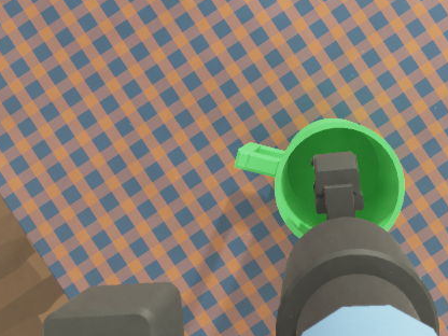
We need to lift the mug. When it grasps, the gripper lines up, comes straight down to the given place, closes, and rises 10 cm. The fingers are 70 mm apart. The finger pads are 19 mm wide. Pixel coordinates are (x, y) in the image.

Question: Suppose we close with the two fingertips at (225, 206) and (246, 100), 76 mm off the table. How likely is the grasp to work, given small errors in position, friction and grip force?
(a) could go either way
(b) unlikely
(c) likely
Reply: a
